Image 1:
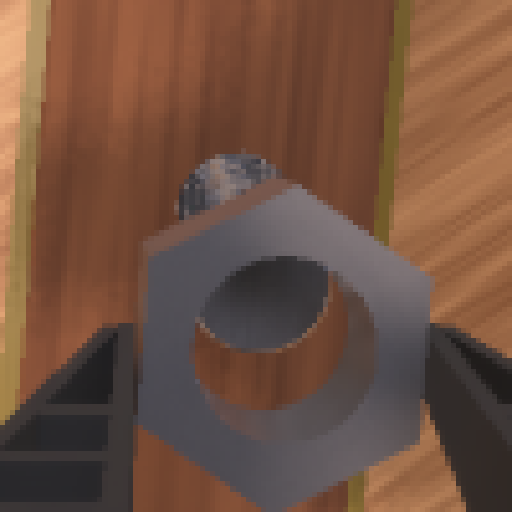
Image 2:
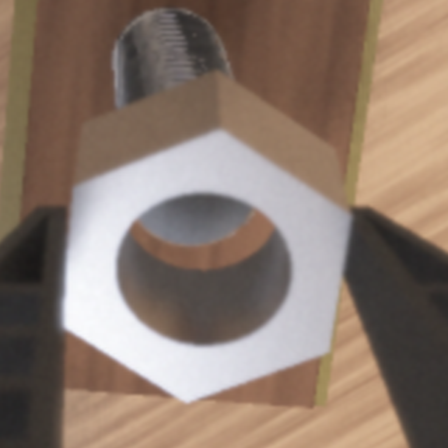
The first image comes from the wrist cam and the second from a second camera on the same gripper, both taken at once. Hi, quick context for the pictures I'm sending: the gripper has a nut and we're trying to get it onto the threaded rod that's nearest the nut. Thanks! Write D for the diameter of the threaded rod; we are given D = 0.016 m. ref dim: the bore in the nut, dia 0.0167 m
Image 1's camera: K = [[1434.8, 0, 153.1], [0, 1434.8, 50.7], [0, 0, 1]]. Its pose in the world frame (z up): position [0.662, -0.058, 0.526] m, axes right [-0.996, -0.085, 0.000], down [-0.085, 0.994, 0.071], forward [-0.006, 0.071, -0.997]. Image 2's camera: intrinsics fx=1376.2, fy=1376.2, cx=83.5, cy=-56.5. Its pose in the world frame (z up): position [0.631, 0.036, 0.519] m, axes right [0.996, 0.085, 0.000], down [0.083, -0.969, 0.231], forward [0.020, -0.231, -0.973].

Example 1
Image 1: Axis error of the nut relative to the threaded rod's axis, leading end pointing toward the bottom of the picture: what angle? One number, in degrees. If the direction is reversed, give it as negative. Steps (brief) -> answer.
Leading end at (264, 324)
10 mm back along its center line: (279, 343)
If it were straight, that would be at (272, 353)
The difference has a component of 10.1 px toward the top of the picture
At about 10.67 px/mm, that's 10.1 / 10.67 = 0.9 mm
Its tail end leans asin(0.9 / 10) = 5° that way, so its leading end points toward the bottom of the picture
So: 5
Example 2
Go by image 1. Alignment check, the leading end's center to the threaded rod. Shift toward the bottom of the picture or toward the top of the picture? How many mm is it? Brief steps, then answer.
Leading end at (264, 324), threaded rod at (258, 284)
Gap along the axis ≈ 8.7 mm
Pushed straight on, it lands at (258, 303)
Its miss has a component of 19.3 px toward the bottom of the picture
Scale that way ≈ 9.38 px/mm
Offset = 19.3 / 9.38 = 2.1 mm
So: up, 2.1 mm
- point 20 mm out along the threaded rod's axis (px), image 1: (274, 335)
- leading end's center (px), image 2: (200, 199)
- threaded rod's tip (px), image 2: (192, 184)
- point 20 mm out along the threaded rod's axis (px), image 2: (209, 268)
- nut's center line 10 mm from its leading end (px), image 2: (202, 250)
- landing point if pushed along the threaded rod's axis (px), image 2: (193, 166)
